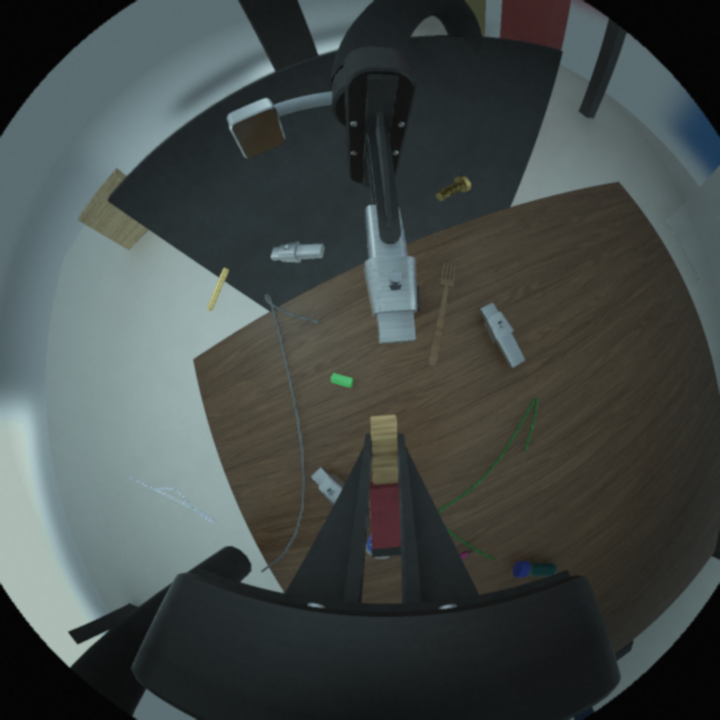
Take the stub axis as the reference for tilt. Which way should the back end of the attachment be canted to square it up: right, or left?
It should be canted right.

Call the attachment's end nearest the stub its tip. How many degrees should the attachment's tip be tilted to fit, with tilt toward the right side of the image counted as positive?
-2°

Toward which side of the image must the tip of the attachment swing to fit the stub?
Left

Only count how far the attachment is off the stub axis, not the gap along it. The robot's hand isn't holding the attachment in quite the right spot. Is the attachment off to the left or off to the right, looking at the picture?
It's off to the right.

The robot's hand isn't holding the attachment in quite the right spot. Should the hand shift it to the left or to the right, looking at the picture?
It should shift it to the left.

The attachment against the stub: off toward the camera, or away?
away
